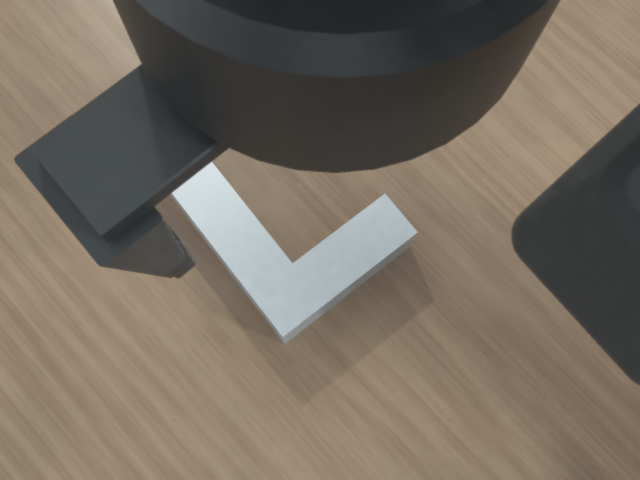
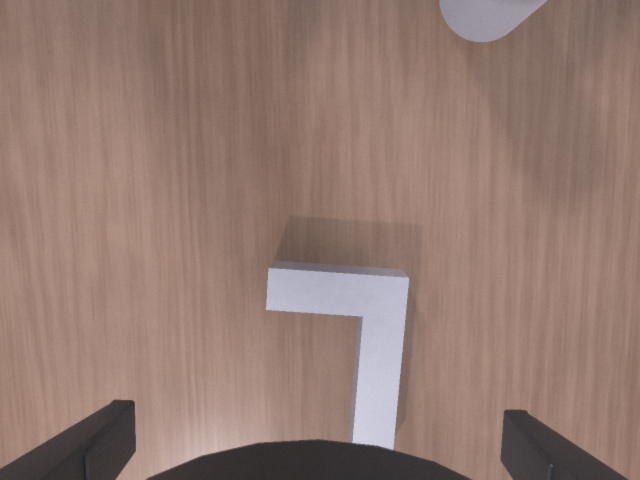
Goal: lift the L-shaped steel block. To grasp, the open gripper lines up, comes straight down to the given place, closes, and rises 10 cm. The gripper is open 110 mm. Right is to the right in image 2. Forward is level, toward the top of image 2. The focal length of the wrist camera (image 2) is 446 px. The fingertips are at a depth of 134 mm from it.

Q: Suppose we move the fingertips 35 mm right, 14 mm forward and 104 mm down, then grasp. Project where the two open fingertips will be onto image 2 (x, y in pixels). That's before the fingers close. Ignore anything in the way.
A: (282, 297) and (490, 302)

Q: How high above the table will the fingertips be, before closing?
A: 18 mm

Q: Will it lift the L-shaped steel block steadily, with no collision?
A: No
